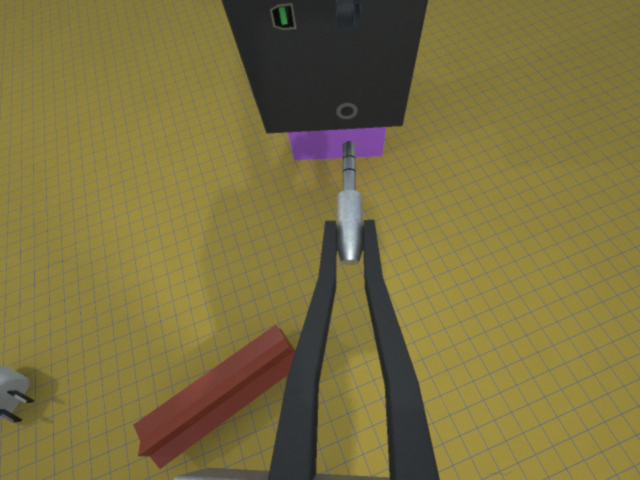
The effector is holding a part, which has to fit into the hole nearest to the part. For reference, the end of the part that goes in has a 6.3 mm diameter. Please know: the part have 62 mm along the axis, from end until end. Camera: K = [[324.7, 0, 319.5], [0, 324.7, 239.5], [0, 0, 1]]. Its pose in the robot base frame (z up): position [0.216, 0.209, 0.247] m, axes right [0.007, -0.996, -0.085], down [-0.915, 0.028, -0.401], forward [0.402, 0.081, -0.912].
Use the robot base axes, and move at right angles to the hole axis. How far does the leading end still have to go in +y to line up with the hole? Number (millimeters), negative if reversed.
0.3
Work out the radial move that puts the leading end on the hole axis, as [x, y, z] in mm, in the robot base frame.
[0.0, 0.3, -1.1]
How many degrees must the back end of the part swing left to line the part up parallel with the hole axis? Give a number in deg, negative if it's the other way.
-1
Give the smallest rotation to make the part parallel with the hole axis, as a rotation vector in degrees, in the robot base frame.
[0, 2, 1]
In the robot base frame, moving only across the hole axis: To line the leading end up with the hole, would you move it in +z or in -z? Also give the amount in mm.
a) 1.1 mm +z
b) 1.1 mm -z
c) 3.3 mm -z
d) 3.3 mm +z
b
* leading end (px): x=348, y=143
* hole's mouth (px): x=347, y=111
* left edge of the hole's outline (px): x=340, y=111
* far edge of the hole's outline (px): x=347, y=116
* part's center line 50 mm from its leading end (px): x=349, y=236
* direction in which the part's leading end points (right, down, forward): [0.02, -0.93, 0.38]
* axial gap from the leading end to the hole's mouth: 22.6 mm
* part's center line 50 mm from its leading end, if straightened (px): x=352, y=235
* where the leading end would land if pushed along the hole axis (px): x=347, y=109
